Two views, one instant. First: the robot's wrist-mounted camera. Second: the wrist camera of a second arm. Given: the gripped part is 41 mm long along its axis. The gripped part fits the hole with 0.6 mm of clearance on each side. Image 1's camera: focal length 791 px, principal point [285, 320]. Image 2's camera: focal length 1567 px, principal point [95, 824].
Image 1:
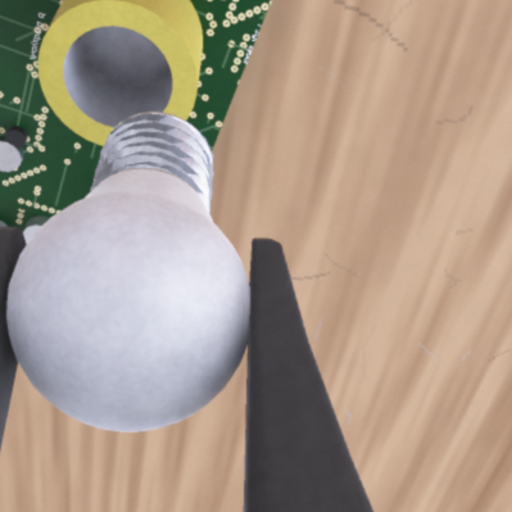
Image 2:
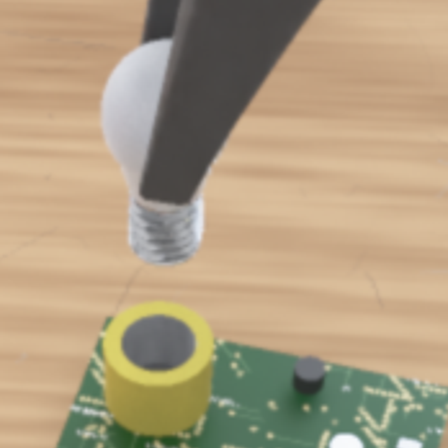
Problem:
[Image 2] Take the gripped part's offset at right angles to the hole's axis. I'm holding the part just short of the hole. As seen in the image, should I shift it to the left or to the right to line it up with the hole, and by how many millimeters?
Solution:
To the left, 1.0 mm

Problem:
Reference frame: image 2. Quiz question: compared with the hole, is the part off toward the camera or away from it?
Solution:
Away from it

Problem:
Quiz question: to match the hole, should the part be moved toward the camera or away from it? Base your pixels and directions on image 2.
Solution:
Toward it

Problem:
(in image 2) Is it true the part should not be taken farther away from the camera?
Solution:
Yes
